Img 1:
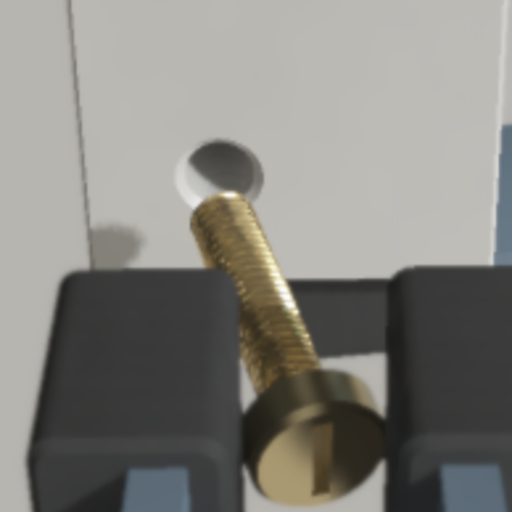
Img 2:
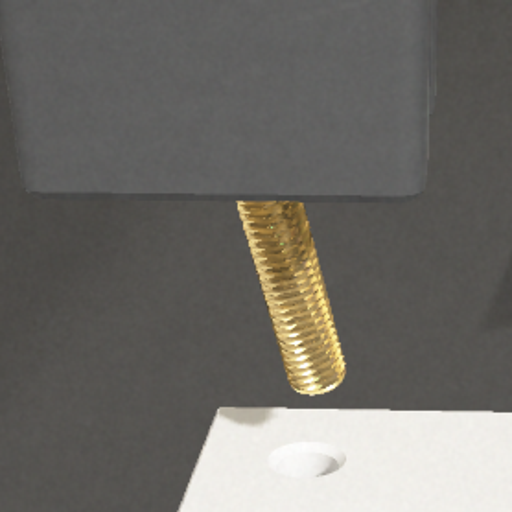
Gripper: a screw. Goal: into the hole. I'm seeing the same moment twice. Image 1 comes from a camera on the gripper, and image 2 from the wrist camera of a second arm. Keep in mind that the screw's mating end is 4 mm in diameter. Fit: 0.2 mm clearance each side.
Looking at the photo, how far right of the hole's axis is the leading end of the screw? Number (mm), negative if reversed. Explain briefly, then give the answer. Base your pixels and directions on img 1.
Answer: Leading end at (221, 217), hole at (219, 177)
Gap along the axis ≈ 6.4 mm
Pushed straight in, it lands at (224, 162)
Its miss has a component of 4.4 px right
Scale that way ≈ 16.28 px/mm
Offset = 4.4 / 16.28 = 0.3 mm
So: 0.3

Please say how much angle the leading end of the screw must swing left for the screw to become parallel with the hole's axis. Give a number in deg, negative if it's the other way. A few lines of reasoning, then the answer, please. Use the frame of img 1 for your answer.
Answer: Leading end at (221, 217)
20 mm back along its center line: (320, 457)
If it were straight, that would be at (207, 424)
The difference has a component of 116.3 px right
At about 19.71 px/mm, that's 116.3 / 19.71 = 5.9 mm
Its tail end leans asin(5.9 / 20) = 17° that way, so its leading end points left
So: -17

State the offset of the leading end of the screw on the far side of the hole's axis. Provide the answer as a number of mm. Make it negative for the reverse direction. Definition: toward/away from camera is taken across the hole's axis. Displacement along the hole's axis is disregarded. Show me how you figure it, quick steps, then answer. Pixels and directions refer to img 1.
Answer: Img 1: leading end at (221, 217), hole at (219, 177)
Img 2: leading end at (317, 376), hole at (307, 459)
Let g be the gap along the axis, d the offset away from img 1's camera, and s the offset to the right in img 1
s ≈ 0.3 mm
In img 1 it looks 2.3 mm out along the axis: 0.5 g + 0.87 d = 2.3
In img 2 it looks 5.5 mm out along the axis: 0.89 g + 0.1 d - 0.45 s = 5.5
Solving: g = 6.5 mm, d = -1.1 mm
So: -1.1

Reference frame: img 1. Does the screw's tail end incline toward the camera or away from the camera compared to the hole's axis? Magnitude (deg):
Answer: Away, 7°

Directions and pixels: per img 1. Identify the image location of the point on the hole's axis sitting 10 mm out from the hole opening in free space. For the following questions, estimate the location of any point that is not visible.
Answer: (213, 265)

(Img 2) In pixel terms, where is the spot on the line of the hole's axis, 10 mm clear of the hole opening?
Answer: (301, 323)

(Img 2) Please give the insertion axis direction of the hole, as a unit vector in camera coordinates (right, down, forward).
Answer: [0.00, 0.86, 0.50]

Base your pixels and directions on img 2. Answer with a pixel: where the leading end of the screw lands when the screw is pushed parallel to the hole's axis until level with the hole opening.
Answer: (321, 462)

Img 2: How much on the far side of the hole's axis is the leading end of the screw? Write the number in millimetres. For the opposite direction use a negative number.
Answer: -0.5
